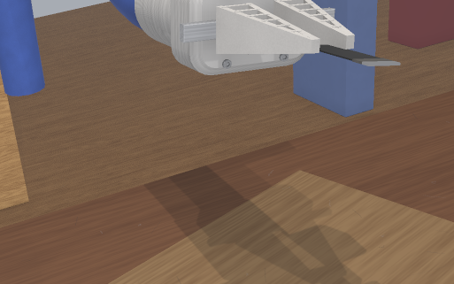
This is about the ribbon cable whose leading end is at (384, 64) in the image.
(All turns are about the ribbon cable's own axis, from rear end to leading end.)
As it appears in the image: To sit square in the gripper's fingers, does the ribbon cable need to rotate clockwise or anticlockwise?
anticlockwise
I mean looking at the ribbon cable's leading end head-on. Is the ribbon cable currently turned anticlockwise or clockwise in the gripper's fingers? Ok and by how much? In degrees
clockwise, 5 degrees
